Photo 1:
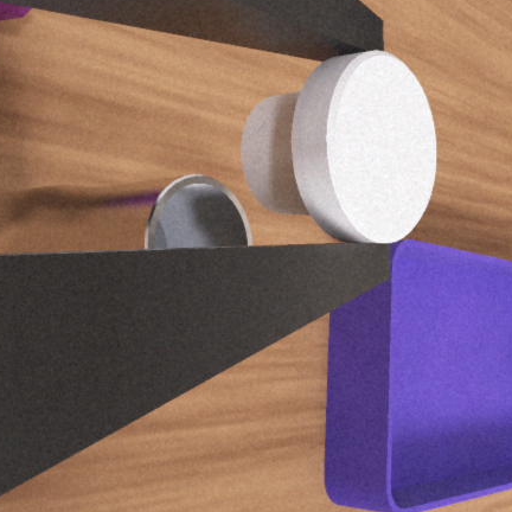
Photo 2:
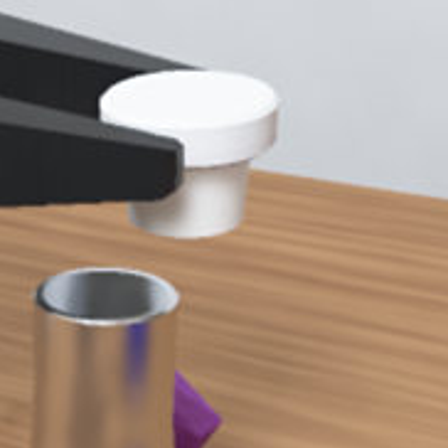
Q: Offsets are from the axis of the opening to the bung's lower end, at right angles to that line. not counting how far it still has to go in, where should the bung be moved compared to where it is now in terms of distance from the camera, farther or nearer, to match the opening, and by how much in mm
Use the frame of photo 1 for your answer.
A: nearer, 11 mm
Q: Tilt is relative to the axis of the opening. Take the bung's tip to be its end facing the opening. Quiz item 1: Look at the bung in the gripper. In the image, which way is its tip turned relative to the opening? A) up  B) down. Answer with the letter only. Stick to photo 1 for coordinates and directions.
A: A
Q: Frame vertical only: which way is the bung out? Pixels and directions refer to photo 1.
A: Toward the top
